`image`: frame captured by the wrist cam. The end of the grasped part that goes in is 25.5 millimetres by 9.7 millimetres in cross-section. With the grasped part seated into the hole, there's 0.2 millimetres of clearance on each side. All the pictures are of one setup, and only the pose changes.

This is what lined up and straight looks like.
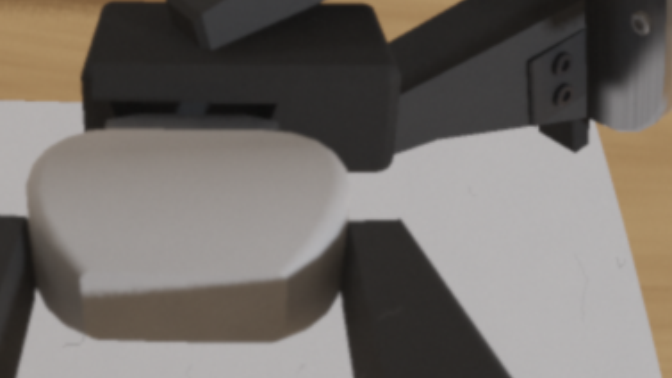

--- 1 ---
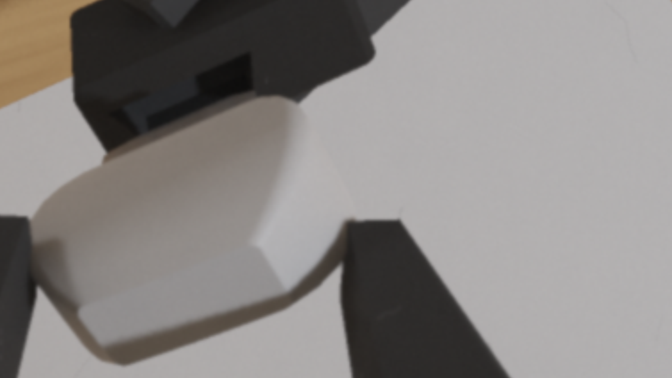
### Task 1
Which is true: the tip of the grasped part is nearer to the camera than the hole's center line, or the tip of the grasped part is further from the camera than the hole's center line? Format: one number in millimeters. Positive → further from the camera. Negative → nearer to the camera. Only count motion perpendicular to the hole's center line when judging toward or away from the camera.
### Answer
-3.0

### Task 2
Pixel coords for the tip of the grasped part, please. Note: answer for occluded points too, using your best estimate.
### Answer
(193, 131)

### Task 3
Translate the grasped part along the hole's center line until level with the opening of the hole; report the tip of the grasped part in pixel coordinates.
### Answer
(184, 91)

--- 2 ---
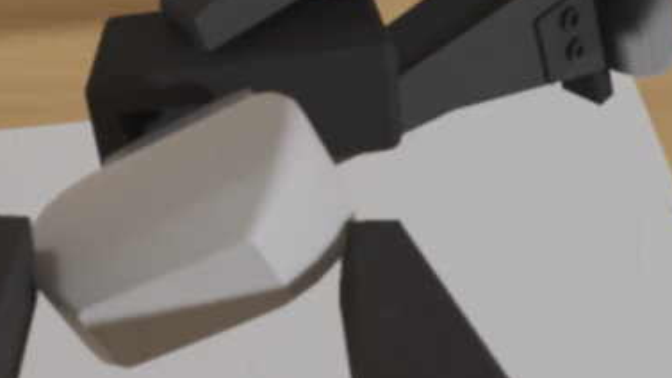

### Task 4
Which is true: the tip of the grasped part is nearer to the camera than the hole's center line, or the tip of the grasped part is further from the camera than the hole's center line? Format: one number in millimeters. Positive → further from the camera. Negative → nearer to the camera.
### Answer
-1.6

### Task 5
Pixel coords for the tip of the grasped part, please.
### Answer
(193, 131)

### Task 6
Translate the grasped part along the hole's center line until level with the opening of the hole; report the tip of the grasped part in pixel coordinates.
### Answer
(193, 123)
